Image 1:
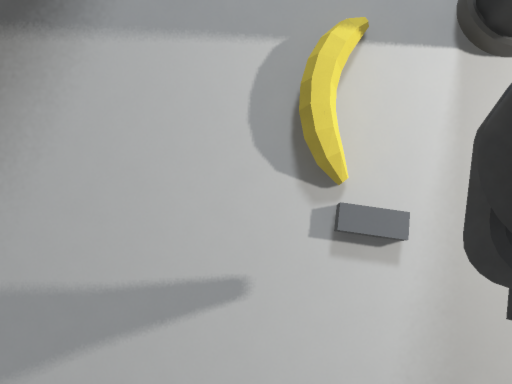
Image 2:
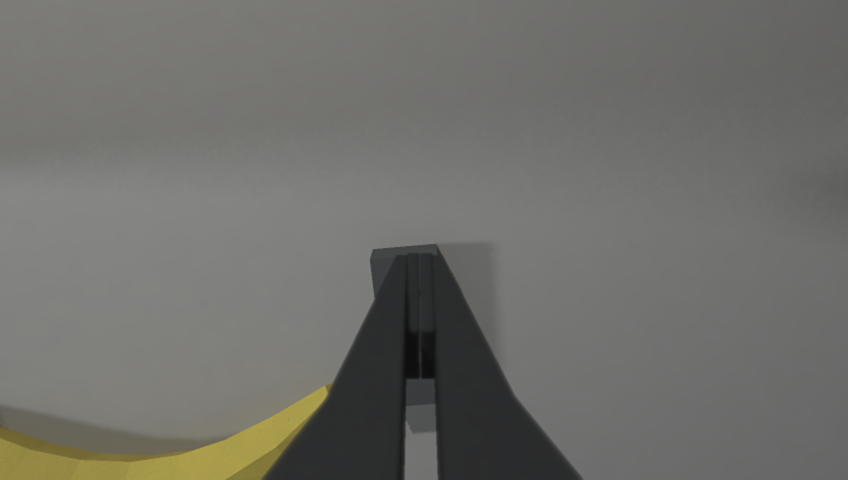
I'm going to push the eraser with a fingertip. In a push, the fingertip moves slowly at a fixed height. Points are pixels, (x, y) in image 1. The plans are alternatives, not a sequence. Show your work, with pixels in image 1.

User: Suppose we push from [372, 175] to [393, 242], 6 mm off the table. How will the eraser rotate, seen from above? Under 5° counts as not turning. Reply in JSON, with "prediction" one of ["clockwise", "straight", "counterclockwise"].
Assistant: Center of mass: [371, 221]
Looking along the push, its line passes 13 mm left of the center of mass.
Pushing on the left turns it clockwise.
Answer: {"prediction": "clockwise"}

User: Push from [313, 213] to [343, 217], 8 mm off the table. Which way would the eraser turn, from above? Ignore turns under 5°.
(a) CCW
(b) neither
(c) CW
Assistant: Center of mass: [371, 221]
The line of the push goes through the center of mass.
That leaves almost no lever to turn it.
Answer: b

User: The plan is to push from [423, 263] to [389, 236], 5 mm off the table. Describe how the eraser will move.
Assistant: Center of mass: [371, 221]
The line of the push goes through the center of mass.
The fingertip meets that side 59° from head-on, so it slides along it, and the force ends up right of the center of mass.
That turns it counterclockwise.
Answer: It slides, and turns counterclockwise by about 15° (seen from above).

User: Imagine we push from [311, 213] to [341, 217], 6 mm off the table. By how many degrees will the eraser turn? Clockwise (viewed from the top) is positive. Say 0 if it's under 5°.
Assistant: Center of mass: [371, 221]
The line of the push goes through the center of mass.
That leaves almost no lever to turn it.
Answer: 0

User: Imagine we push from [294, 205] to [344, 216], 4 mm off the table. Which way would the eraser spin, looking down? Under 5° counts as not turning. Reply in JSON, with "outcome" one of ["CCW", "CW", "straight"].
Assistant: Center of mass: [371, 221]
The line of the push goes through the center of mass.
That leaves almost no lever to turn it.
Answer: {"outcome": "straight"}

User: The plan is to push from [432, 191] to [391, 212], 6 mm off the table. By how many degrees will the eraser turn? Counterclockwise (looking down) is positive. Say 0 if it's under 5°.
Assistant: Center of mass: [371, 221]
Looking along the push, its line passes 1 mm left of the center of mass.
The fingertip meets that side 55° from head-on, so it slides along it, and the force ends up left of the center of mass.
That turns it clockwise.
Answer: -10
